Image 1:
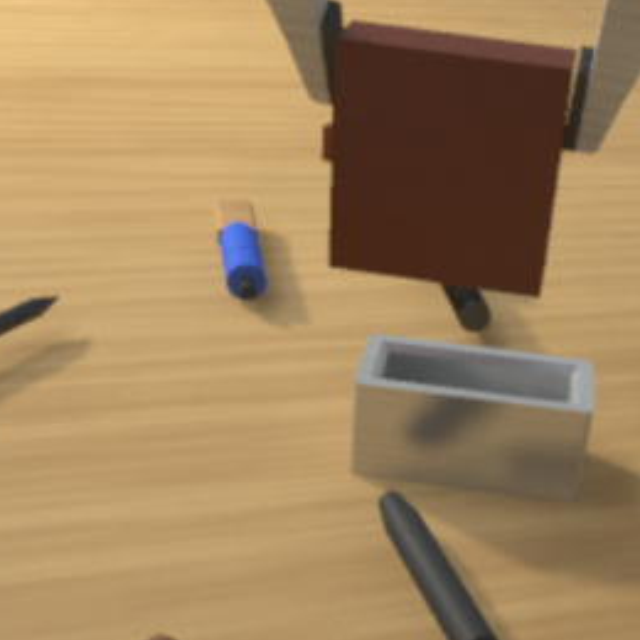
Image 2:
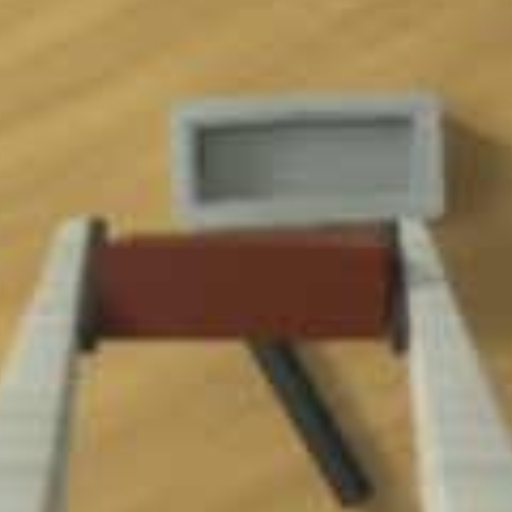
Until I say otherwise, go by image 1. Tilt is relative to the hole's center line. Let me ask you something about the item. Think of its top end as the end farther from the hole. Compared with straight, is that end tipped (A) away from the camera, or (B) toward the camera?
B
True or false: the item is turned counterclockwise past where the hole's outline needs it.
False
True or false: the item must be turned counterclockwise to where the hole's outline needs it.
True
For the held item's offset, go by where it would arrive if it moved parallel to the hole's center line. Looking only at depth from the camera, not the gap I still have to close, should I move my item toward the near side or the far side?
Toward the far side.
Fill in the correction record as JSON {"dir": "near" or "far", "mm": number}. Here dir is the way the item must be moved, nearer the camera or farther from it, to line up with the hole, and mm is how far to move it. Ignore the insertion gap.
{"dir": "far", "mm": 16.6}
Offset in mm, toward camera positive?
16.6 mm
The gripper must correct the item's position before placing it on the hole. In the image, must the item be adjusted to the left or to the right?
To the right
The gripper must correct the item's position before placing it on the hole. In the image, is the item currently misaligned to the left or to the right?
To the left
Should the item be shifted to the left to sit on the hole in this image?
No
